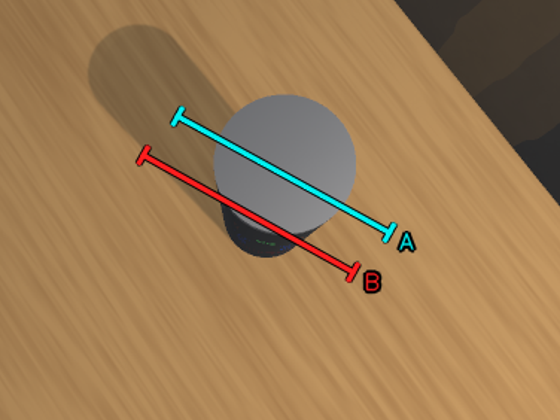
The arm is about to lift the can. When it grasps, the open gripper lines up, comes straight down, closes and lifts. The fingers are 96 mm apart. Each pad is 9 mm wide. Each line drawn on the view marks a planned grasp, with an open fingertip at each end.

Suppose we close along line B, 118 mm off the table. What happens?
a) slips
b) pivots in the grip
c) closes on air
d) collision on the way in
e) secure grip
a
